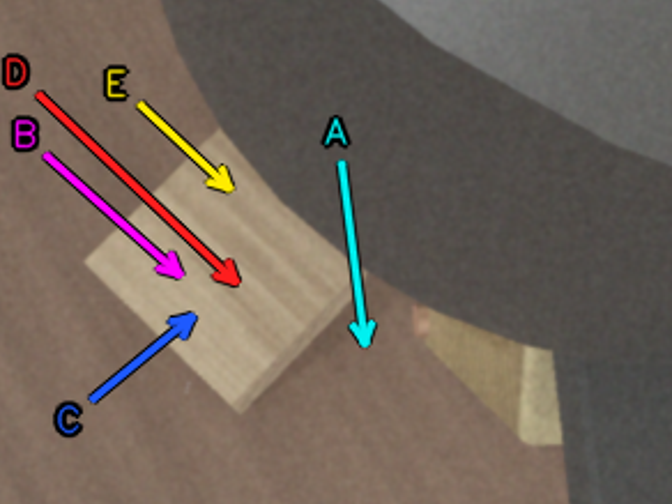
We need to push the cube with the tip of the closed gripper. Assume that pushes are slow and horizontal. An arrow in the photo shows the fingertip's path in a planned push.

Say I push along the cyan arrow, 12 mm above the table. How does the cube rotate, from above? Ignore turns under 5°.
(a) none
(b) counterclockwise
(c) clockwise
c
